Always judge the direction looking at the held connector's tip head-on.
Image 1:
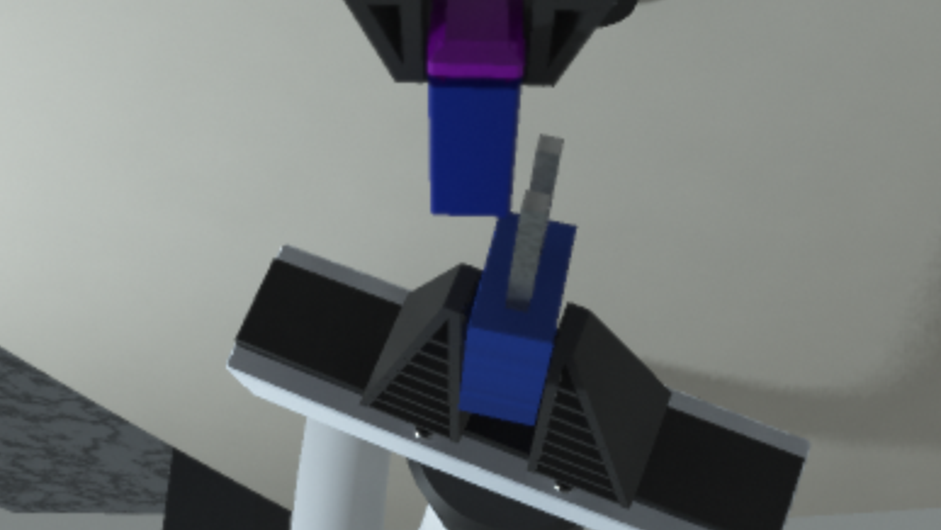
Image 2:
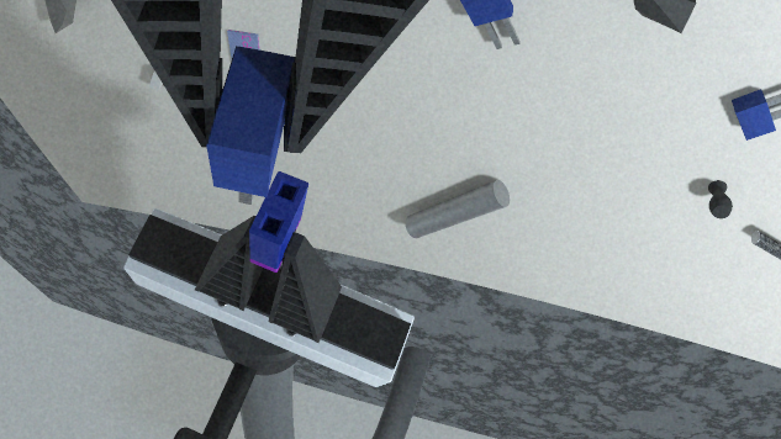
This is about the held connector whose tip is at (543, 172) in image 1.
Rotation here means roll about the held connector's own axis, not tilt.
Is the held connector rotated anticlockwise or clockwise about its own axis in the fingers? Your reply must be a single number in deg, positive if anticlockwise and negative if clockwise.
10
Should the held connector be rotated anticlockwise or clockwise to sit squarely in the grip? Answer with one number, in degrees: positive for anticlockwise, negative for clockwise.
-10
